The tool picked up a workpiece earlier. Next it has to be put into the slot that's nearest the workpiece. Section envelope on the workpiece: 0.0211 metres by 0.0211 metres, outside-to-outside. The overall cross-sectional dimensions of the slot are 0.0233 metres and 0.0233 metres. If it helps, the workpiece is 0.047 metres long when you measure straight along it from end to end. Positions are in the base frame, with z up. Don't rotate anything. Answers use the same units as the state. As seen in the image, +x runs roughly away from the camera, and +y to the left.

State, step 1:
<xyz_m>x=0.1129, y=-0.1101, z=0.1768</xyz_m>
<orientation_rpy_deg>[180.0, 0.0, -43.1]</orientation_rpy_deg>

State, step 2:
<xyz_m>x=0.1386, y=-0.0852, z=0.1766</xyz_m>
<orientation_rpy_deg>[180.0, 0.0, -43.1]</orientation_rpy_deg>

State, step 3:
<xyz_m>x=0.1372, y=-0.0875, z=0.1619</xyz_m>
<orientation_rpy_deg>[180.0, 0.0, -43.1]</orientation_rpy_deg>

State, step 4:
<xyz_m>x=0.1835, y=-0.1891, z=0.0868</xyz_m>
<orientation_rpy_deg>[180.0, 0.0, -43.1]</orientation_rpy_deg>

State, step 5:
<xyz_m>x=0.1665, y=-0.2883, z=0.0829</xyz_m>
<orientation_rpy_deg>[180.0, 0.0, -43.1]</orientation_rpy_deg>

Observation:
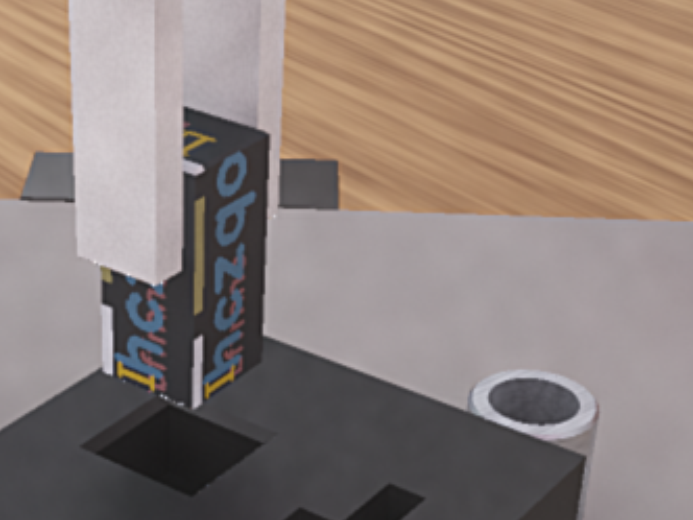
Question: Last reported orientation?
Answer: [180.0, 0.0, -43.1]

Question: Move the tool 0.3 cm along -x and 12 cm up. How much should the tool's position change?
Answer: x=-0.0030, y=0.0000, z=0.1200

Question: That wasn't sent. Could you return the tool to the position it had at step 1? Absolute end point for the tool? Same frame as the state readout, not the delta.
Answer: x=0.1129, y=-0.1101, z=0.1768
